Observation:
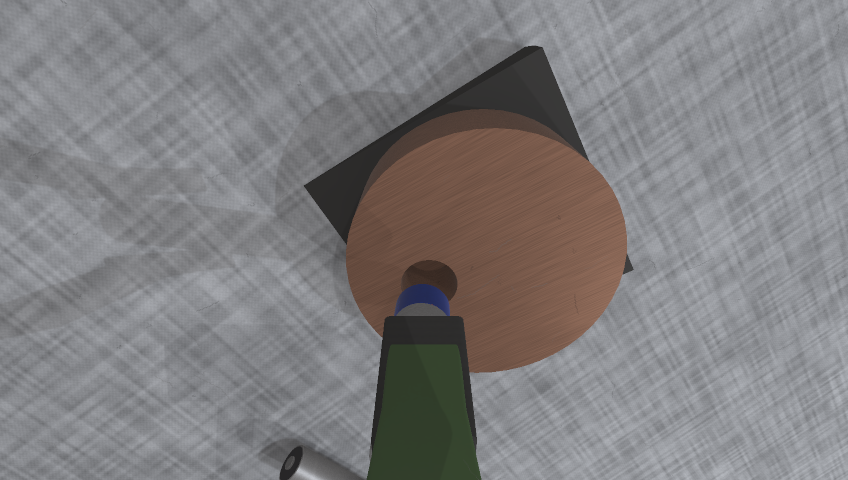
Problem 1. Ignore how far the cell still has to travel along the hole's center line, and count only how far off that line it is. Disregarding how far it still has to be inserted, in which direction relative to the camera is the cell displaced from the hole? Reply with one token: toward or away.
away

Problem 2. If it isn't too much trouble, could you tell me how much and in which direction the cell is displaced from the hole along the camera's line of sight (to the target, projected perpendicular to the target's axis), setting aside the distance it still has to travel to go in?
1 mm away from the camera

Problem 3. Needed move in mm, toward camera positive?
1 mm

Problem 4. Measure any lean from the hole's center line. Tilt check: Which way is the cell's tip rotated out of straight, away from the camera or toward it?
The tip is rotated 9° away from the camera.

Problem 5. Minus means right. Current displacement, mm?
2 mm

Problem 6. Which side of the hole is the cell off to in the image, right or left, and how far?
Left, 2 mm
